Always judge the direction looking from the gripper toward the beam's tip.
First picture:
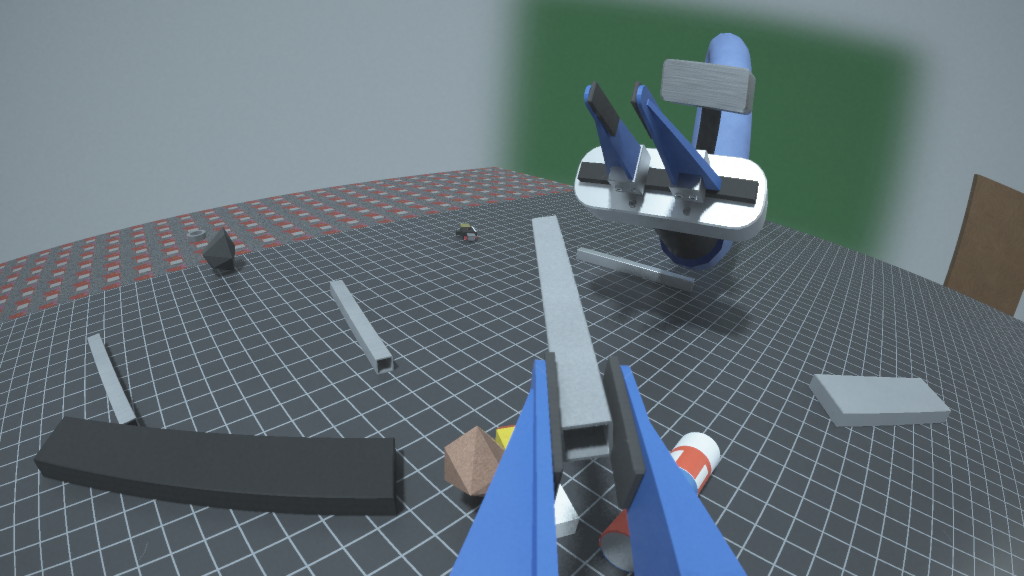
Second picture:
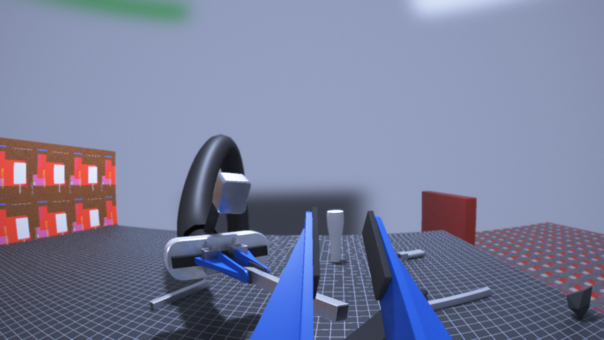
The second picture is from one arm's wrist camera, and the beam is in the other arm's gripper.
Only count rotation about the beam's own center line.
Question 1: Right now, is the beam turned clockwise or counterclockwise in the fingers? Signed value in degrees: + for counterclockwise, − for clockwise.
13
